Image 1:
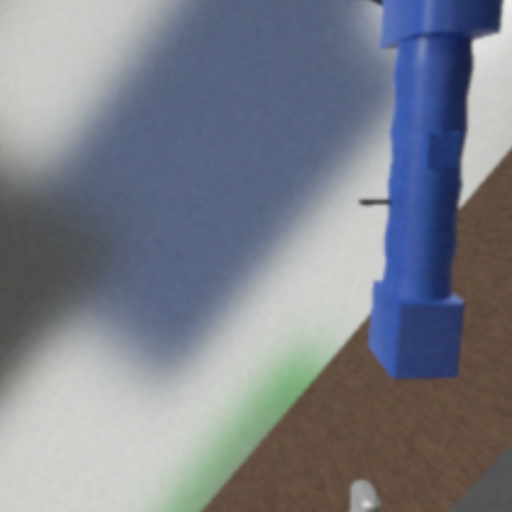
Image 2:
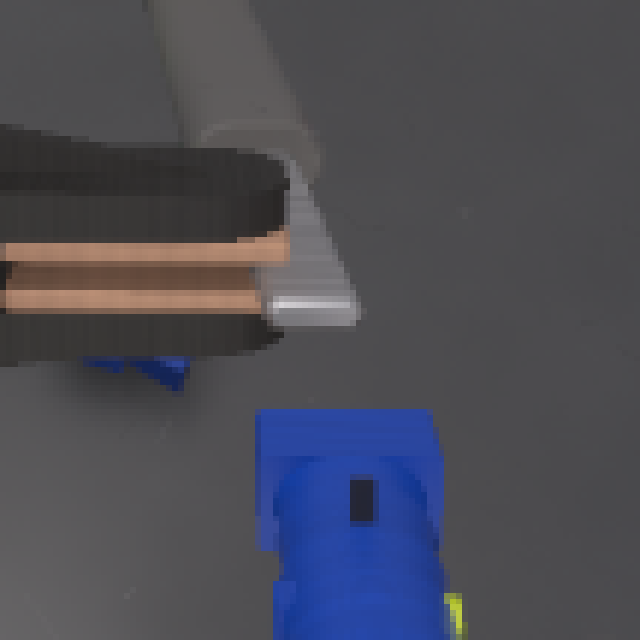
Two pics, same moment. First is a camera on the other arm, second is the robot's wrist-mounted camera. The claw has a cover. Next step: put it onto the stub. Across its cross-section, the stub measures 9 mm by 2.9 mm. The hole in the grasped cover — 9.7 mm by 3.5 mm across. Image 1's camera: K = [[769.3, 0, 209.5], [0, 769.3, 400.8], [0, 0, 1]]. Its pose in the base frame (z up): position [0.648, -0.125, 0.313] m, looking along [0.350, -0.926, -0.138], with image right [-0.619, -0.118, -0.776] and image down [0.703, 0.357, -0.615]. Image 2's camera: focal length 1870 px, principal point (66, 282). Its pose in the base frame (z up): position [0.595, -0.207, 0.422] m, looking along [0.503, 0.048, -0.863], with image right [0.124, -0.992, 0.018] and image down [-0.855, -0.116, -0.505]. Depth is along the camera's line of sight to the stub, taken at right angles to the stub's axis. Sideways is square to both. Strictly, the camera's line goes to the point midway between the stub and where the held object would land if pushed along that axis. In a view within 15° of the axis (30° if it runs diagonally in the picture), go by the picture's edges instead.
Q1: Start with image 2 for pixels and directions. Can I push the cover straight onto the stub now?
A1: No. Tilt the cover's tail end 4° to the right, pivoting on its leading end. Shift the cover 1.8 mm to the right and 4.8 mm toward the viewer. Then push it straight on.
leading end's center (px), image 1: (410, 362)
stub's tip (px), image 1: (365, 490)
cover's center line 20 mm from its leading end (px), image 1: (422, 206)
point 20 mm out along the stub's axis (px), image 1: (371, 348)
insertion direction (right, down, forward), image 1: [0.01, 0.96, 0.27]
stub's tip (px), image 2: (314, 317)
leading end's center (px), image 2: (341, 453)
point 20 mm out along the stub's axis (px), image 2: (348, 405)
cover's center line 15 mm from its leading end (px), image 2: (355, 538)
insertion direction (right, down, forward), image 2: [-0.01, -0.34, 0.94]
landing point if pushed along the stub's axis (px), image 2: (312, 369)
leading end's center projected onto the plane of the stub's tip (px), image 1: (403, 490)
